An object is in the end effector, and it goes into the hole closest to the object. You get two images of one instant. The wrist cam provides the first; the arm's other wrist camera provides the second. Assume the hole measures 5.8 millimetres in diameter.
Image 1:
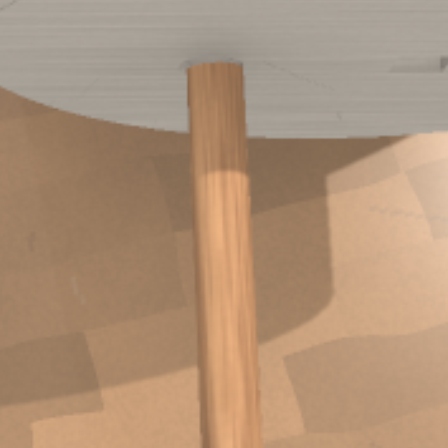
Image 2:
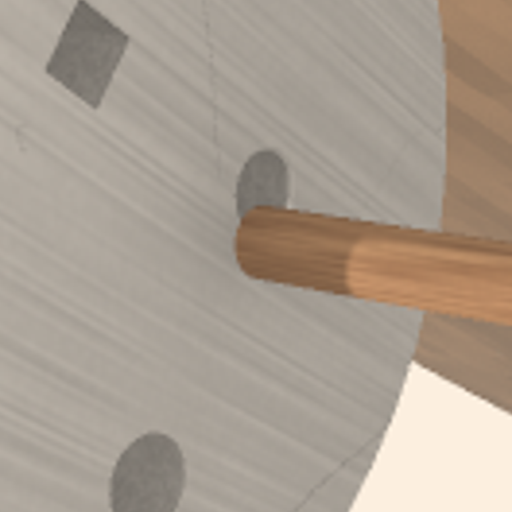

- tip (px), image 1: (214, 69)
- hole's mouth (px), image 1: (210, 66)
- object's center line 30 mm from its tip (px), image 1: (230, 403)
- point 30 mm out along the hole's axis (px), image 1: (221, 387)
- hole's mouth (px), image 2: (266, 190)
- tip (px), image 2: (260, 241)
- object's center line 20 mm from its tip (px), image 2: (488, 280)
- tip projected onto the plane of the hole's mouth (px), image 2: (245, 238)
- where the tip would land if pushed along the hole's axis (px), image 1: (214, 54)
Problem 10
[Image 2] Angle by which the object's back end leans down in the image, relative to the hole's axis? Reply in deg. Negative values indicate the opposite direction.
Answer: -3
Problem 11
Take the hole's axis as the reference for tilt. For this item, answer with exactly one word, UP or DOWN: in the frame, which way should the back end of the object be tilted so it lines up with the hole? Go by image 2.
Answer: DOWN
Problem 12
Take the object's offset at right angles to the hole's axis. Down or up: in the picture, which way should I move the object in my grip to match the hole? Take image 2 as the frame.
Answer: up
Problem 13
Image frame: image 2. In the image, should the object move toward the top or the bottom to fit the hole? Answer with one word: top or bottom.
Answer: top
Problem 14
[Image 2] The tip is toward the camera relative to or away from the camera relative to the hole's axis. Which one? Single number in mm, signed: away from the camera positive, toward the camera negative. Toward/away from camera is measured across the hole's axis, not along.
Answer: -1.1
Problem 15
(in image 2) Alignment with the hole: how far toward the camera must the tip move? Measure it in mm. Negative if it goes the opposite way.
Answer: -1.1
